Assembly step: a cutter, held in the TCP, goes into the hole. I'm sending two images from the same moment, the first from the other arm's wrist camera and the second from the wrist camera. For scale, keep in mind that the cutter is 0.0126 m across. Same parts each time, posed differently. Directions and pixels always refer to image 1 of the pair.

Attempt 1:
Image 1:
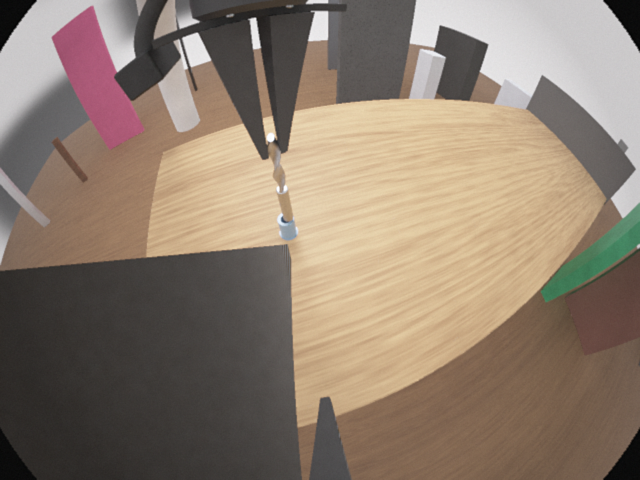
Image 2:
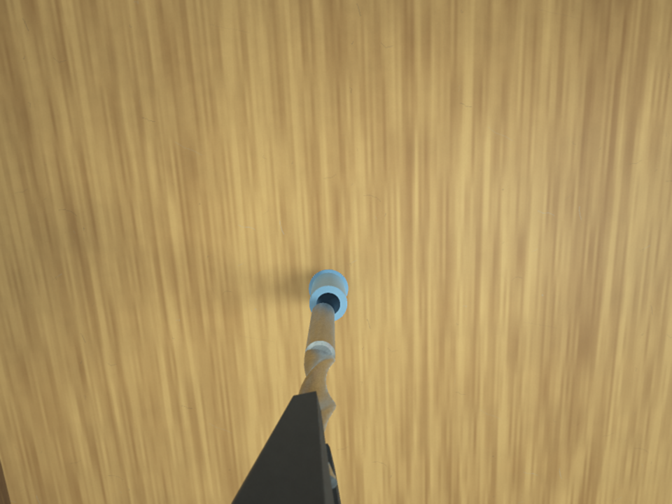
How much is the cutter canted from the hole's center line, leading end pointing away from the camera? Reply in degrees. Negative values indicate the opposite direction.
0

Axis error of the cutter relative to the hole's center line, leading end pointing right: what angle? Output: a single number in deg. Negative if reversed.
1

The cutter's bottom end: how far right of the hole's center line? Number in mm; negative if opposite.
4

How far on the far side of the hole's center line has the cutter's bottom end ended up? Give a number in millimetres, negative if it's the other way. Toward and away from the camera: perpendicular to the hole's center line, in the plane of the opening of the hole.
-3

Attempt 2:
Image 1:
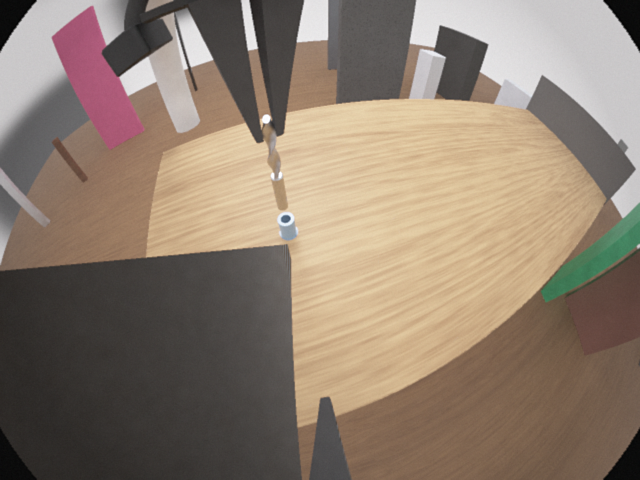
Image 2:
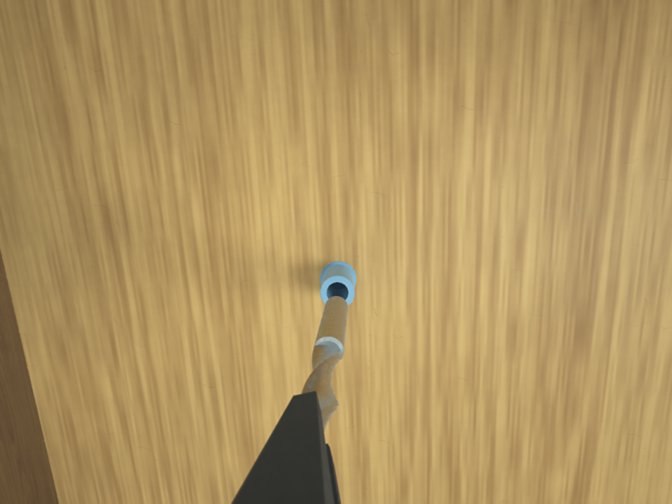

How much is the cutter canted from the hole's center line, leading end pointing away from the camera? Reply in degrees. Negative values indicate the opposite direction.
3

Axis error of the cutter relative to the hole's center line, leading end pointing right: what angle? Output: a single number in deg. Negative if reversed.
-1

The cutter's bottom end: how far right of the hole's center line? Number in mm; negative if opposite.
0

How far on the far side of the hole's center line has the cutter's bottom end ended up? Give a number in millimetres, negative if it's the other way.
0

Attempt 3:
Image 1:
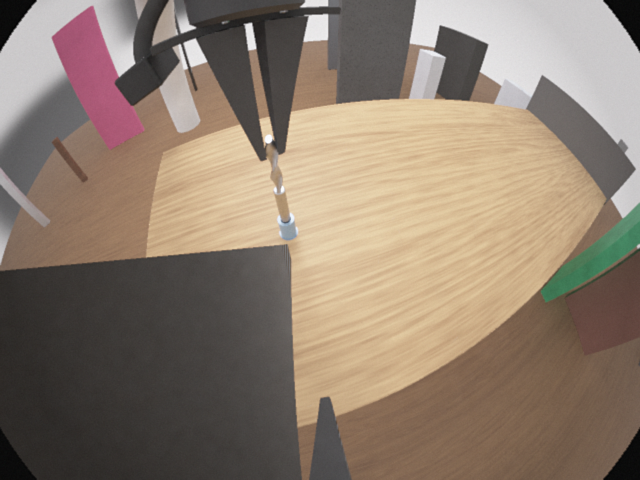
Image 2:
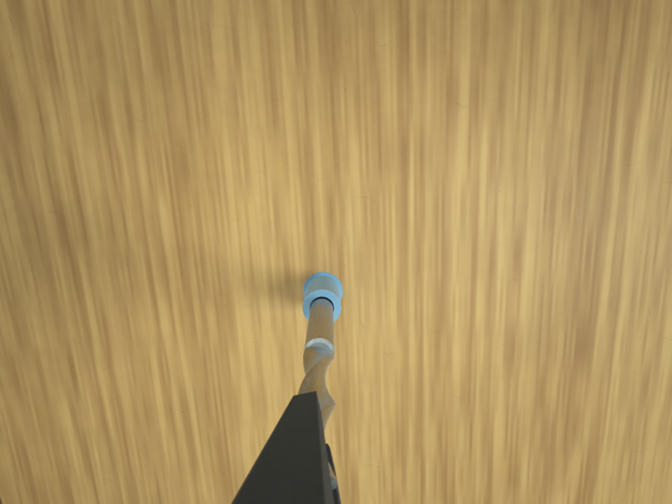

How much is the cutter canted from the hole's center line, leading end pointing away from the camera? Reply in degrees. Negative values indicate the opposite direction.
0

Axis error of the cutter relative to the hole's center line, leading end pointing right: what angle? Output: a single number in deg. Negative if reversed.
0

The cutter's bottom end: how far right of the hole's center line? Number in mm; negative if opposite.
0

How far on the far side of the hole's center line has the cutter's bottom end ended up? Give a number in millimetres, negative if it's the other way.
0

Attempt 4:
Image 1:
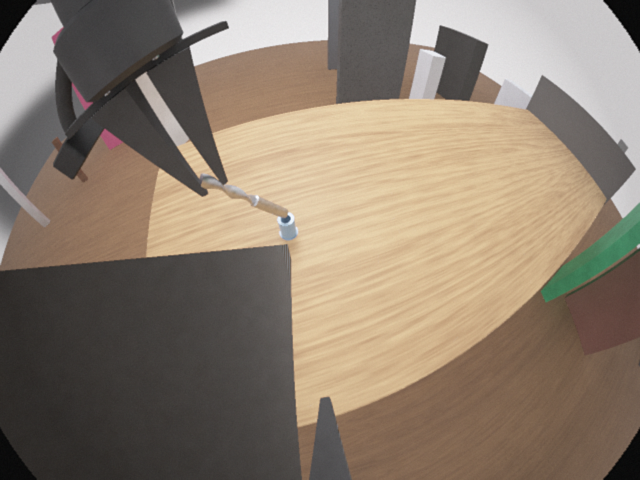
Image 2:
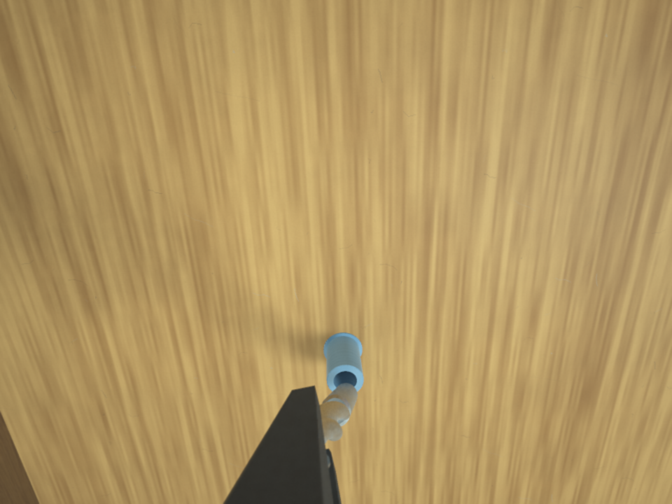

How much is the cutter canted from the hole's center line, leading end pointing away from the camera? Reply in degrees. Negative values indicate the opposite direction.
10

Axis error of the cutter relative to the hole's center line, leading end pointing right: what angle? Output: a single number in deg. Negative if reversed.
33

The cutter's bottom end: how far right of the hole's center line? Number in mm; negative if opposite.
0

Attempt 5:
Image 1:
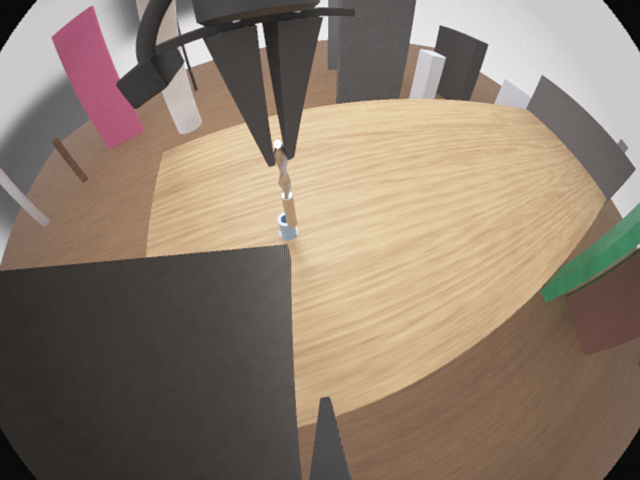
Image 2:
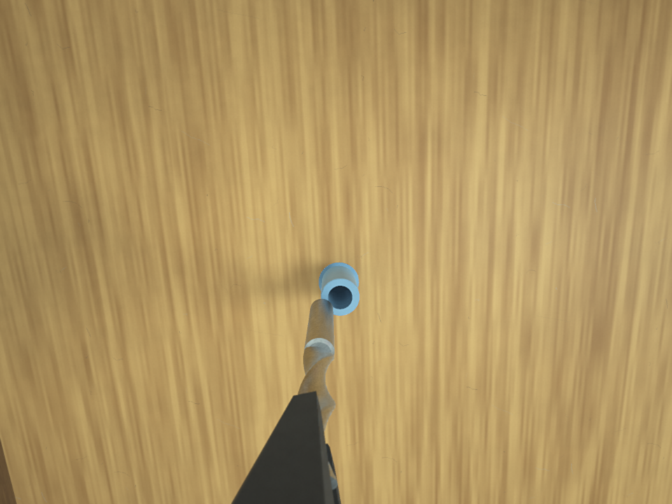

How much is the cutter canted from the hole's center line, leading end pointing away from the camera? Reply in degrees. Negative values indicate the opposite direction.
0

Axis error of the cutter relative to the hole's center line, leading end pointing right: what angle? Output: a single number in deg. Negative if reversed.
0

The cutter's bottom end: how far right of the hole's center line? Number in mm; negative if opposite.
7

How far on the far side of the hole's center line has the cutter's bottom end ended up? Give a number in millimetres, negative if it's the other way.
-10

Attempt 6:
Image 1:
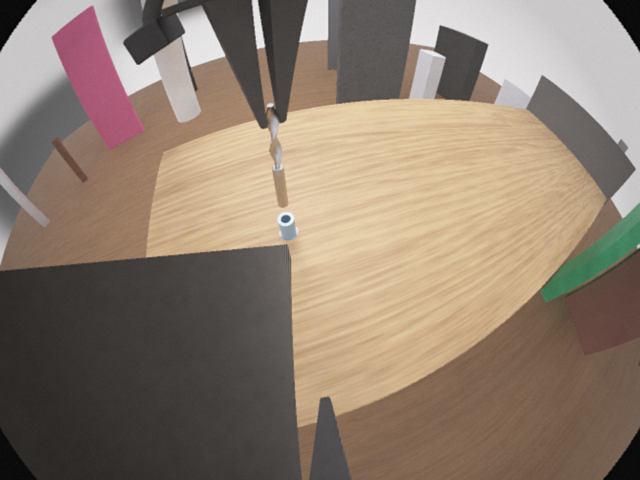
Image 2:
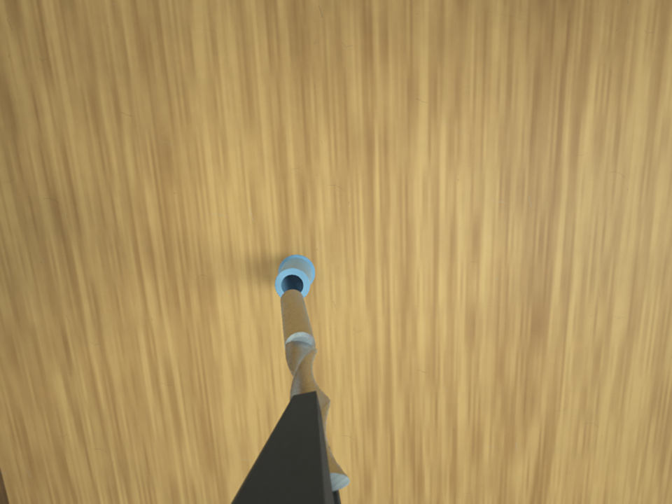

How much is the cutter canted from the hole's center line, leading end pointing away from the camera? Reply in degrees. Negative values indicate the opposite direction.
-9

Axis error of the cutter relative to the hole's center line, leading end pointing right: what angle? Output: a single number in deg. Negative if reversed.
-3

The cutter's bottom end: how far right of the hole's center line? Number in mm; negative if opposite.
1

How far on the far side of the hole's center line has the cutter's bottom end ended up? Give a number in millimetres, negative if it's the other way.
2
